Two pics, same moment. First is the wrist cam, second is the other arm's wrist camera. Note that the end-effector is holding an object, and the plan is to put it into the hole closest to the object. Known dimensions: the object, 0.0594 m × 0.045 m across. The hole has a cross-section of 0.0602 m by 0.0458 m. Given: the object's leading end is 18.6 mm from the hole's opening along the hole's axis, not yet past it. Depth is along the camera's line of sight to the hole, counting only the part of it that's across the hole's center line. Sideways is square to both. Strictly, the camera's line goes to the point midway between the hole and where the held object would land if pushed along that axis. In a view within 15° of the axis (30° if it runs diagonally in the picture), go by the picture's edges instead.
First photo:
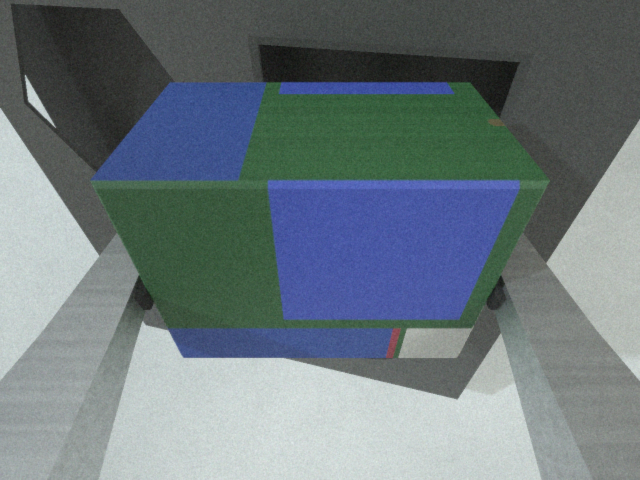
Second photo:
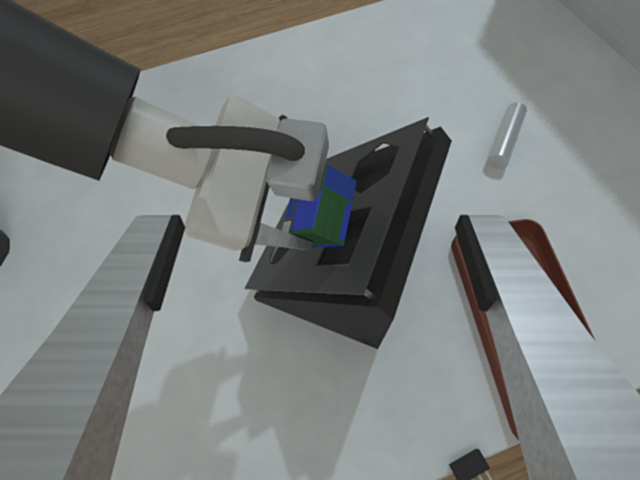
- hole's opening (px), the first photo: (371, 143)
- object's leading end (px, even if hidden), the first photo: (320, 176)
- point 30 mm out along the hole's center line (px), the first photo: (350, 213)
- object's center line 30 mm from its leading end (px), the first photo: (320, 268)
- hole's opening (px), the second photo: (342, 235)
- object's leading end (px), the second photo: (333, 215)
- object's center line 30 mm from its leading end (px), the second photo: (307, 203)
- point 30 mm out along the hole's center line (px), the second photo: (320, 217)
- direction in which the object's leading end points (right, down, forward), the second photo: [0.75, 0.31, 0.59]
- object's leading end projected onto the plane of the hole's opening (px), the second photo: (346, 227)
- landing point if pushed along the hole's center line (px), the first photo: (336, 138)

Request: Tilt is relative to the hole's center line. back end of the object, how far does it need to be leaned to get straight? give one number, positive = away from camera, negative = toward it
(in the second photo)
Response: +9°

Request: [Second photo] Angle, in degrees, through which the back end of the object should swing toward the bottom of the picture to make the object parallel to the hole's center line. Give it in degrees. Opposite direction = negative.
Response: -12

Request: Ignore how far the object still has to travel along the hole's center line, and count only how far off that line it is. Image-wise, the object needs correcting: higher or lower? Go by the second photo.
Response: Lower

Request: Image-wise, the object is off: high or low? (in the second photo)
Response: High

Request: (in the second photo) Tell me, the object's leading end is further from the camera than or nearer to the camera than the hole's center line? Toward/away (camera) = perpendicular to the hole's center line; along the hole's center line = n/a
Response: further

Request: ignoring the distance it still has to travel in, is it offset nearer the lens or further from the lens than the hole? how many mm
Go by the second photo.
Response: further from the lens, 4.5 mm

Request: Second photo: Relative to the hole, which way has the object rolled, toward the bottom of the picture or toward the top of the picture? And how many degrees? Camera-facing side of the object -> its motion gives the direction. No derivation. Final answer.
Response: down, 1°
